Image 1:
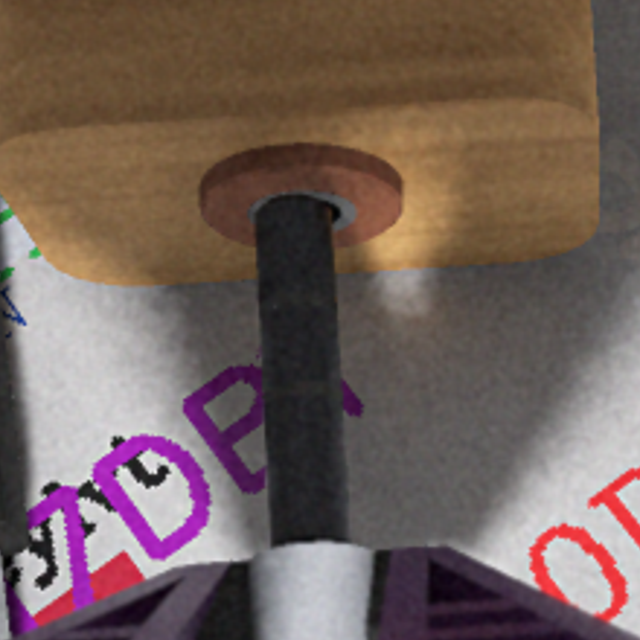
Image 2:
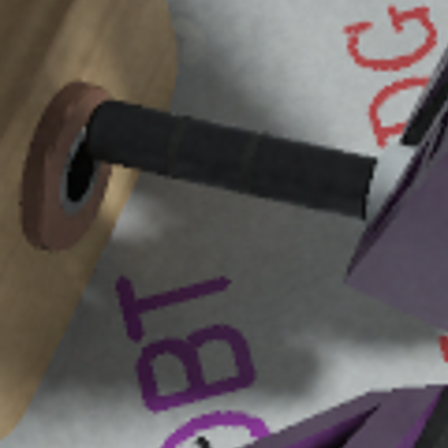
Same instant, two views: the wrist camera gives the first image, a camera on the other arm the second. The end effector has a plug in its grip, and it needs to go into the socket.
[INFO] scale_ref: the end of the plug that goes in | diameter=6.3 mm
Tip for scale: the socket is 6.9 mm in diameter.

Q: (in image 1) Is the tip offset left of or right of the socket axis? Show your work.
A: Tip at [292, 204], socket at [302, 213]
Gap along the axis ≈ 3.1 mm
Pushed straight in, it lands at [291, 170]
Its miss has a component of 9.6 px left
Scale that way ≈ 11.86 px/mm
Offset = 9.6 / 11.86 = 0.8 mm
So: Left
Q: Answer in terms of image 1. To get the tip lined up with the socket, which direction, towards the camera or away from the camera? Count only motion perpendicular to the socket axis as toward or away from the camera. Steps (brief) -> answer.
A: Image 1: tip at [292, 204], socket at [302, 213]
Image 2: tip at [94, 127], socket at [81, 170]
Let g be the gap along the axis, d the offset away from image 1's camera, and s the offset to the right in image 1
s ≈ -0.8 mm
In image 1 it looks -0.7 mm out along the axis: 0.91 g + 0.41 d = -0.7
In image 2 it looks -4.4 mm across the axis (down is positive): 0.59 d - 0.81 s = -4.4
Solving: g = 3.1 mm, d = -8.6 mm
So: Away
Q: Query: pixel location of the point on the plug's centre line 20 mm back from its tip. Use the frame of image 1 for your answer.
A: [304, 436]
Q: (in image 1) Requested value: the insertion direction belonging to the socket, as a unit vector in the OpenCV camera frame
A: [-0.03, -0.96, 0.29]
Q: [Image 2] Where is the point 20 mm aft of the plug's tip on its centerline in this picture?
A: [285, 170]
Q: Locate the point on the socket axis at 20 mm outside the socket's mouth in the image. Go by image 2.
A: [264, 217]
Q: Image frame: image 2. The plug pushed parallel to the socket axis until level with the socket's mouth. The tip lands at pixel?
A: [65, 120]
